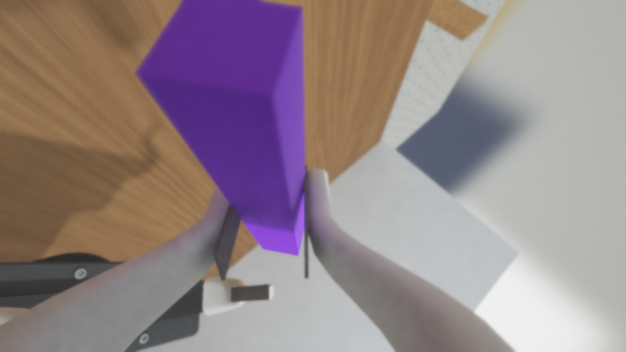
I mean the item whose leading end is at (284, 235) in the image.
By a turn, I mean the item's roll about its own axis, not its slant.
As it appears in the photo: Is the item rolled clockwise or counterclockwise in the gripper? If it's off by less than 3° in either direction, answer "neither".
clockwise
